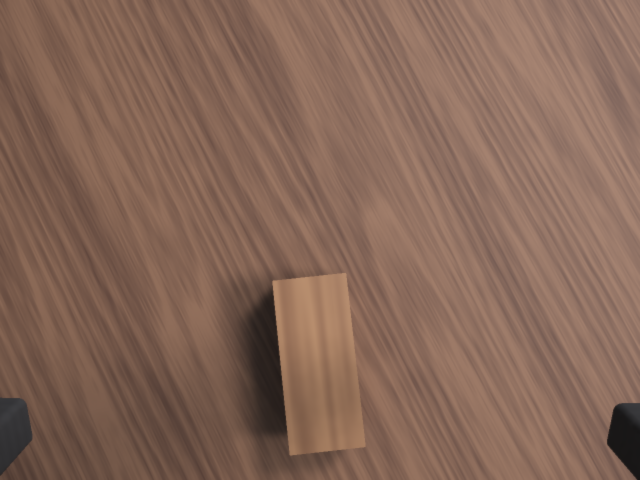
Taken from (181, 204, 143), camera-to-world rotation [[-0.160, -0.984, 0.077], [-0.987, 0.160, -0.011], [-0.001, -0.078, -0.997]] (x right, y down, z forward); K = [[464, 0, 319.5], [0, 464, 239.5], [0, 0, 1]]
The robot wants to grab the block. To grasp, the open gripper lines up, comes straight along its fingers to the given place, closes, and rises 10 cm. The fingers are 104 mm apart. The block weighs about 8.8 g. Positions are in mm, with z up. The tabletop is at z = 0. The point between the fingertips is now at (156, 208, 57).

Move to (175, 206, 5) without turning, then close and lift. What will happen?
It's held firmly, and lifts cleanly.

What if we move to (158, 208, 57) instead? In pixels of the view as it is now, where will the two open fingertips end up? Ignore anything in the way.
(30, 406) and (606, 411)

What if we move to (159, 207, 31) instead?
(105, 371) and (546, 375)
